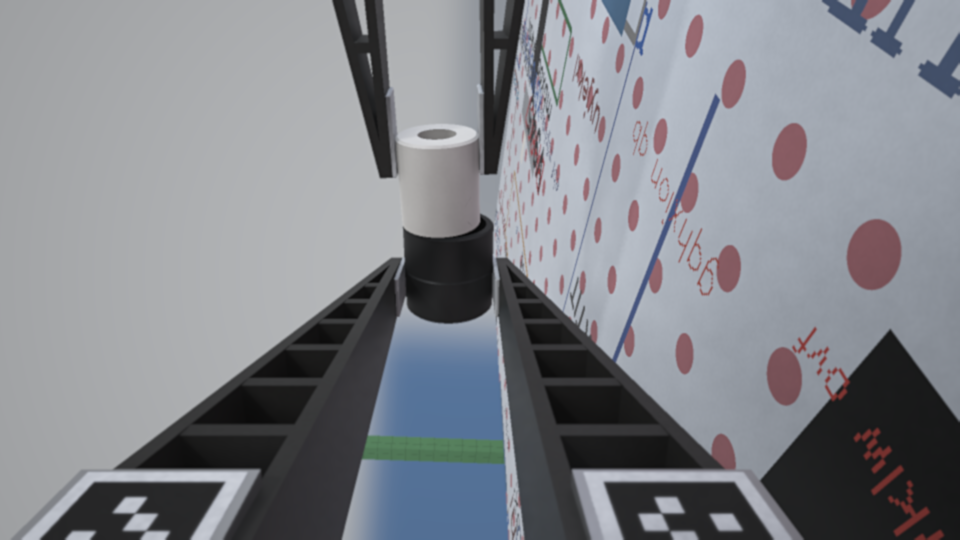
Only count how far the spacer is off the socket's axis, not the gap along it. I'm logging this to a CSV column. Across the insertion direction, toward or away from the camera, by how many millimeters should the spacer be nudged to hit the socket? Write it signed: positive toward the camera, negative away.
-3.2

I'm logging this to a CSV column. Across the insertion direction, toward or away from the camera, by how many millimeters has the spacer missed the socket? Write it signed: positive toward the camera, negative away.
3.2

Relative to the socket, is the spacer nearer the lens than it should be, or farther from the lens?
Nearer

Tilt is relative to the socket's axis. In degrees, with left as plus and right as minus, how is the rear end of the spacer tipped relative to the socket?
+1.5°

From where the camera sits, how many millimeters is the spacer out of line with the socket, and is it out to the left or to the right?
1.8 mm, to the left

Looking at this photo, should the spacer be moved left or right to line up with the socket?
It should be moved right.

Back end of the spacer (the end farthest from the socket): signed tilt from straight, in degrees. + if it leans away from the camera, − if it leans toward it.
-3.8°

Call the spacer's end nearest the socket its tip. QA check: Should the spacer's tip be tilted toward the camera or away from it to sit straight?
The tip should be tilted 3.8° toward the camera.

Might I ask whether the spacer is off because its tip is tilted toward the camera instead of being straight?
No
